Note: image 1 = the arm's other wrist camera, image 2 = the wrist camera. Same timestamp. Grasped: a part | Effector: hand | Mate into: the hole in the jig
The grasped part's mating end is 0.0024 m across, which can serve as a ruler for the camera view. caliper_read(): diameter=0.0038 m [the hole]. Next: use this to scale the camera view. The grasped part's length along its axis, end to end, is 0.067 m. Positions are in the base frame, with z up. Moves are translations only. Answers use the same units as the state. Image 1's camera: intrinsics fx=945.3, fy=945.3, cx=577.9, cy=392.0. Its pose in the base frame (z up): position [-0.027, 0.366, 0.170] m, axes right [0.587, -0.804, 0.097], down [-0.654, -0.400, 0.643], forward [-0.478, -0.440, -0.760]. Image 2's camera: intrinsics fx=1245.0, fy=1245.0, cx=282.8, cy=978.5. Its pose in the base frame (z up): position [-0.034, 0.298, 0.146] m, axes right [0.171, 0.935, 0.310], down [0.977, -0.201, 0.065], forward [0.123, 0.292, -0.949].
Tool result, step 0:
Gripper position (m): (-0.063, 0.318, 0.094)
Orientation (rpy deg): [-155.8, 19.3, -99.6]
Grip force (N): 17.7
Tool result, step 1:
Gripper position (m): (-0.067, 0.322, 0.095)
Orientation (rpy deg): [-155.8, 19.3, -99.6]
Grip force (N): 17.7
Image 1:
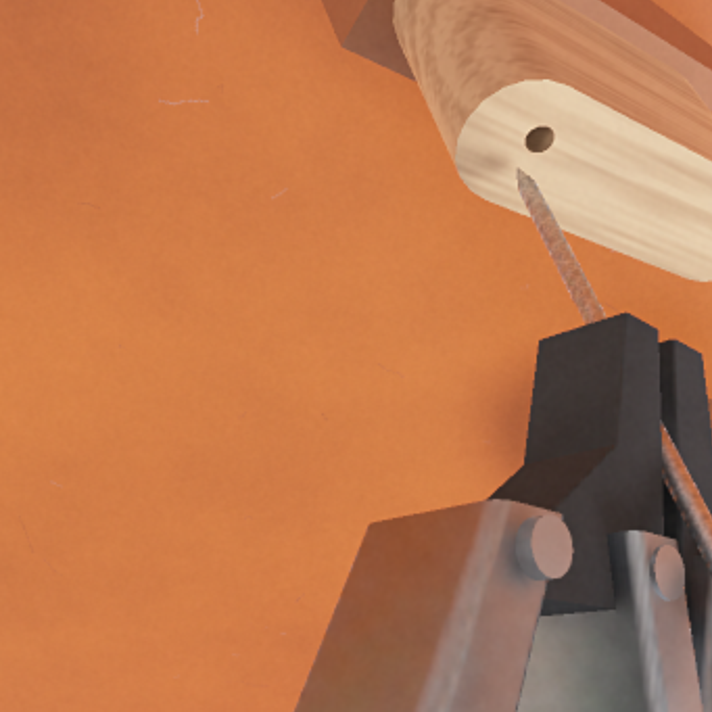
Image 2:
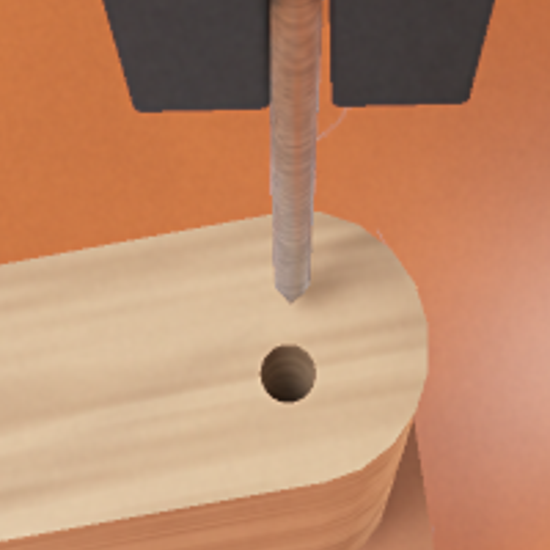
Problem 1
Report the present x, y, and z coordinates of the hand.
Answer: (-0.067, 0.322, 0.095)
